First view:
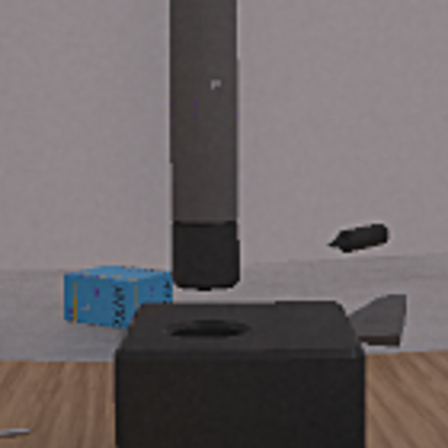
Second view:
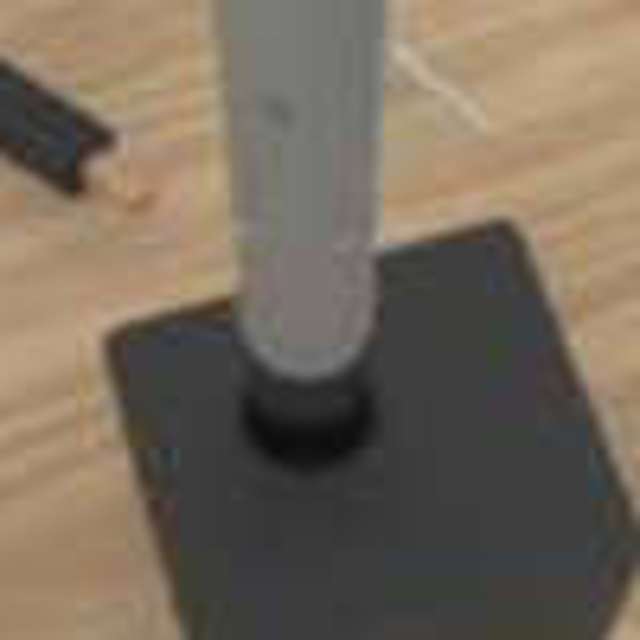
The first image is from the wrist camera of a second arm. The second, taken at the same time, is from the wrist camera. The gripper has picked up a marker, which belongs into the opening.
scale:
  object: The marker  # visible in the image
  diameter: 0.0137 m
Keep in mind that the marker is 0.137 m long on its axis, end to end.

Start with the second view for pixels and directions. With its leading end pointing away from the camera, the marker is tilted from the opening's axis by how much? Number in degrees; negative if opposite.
0
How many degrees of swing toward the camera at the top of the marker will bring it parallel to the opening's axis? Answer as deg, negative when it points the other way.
0
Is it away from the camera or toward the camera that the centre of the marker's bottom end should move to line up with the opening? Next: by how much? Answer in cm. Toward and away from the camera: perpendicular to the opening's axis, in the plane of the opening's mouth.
0.00 cm
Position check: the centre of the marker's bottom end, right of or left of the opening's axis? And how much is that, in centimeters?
0.00 cm
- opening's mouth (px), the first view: [206, 328]
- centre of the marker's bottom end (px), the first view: [205, 285]
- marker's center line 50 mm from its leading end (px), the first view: [203, 38]
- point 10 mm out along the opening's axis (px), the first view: [205, 280]
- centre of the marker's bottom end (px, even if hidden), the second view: [307, 370]
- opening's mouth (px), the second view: [308, 402]
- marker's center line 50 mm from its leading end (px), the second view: [302, 134]
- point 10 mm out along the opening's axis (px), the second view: [307, 366]
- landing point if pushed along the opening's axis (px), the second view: [308, 402]
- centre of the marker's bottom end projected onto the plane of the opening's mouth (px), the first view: [206, 328]
